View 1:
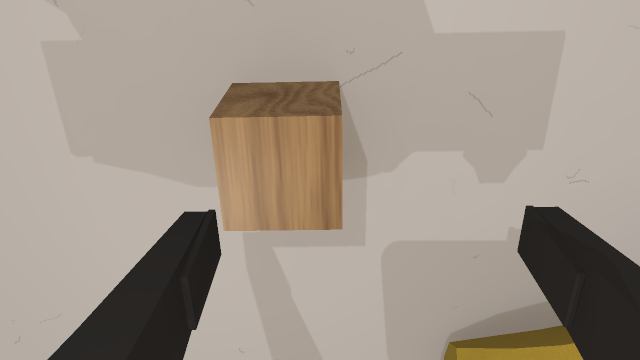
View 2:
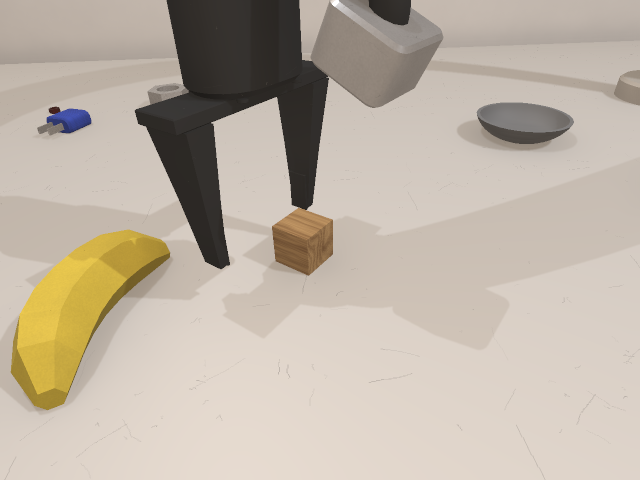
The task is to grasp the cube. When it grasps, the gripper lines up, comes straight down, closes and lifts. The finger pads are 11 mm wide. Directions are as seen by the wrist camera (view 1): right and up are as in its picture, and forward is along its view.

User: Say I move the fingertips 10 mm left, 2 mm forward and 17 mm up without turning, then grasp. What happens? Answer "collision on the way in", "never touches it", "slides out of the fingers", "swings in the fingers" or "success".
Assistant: success
